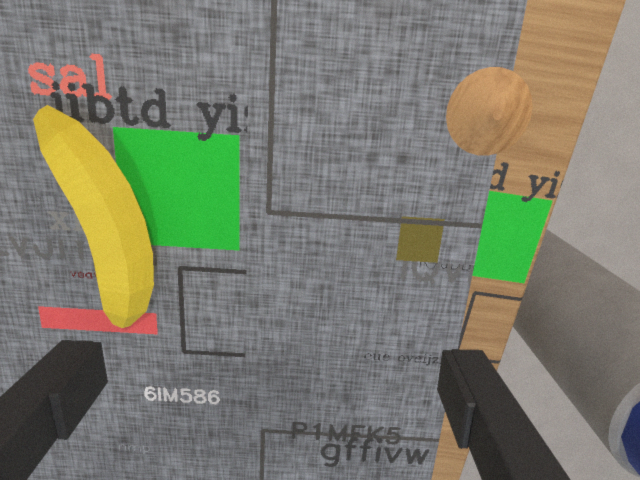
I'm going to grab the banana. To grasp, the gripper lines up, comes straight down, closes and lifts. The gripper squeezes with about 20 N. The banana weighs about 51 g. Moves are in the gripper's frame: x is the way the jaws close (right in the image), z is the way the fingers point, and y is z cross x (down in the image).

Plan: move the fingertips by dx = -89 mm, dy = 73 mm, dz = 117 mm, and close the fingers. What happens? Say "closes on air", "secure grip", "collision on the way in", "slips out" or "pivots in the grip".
closes on air
